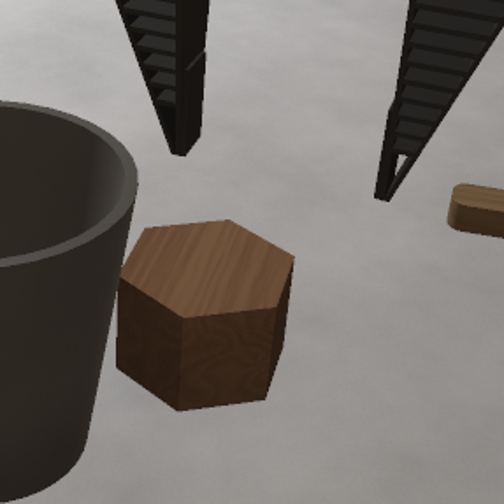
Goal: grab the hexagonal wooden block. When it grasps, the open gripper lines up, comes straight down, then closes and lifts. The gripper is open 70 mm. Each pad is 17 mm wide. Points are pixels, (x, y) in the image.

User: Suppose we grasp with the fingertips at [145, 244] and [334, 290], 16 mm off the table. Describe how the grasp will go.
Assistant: It slips out as the fingers close.
